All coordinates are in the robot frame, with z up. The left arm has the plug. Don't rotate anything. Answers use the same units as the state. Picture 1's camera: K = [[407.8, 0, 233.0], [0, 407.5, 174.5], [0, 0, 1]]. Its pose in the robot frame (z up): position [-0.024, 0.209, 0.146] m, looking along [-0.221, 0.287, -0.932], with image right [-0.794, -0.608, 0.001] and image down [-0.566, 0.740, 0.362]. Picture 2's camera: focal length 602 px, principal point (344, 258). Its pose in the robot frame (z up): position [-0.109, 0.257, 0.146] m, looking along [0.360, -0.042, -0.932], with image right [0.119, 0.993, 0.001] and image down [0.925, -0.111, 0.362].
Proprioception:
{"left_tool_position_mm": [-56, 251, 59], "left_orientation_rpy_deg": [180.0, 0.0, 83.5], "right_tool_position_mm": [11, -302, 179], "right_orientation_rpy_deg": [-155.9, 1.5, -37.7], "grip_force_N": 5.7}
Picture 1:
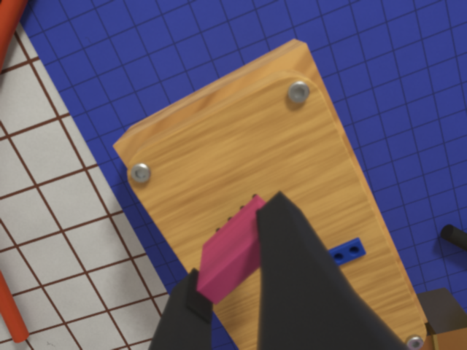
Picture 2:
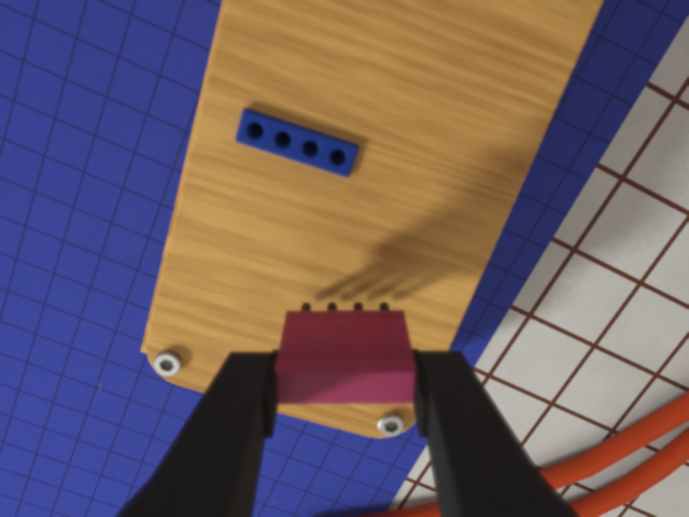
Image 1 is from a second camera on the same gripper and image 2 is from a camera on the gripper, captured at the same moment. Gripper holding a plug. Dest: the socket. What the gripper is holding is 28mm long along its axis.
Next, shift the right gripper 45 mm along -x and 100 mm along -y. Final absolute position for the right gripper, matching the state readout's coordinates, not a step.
[-34, -402, 179]
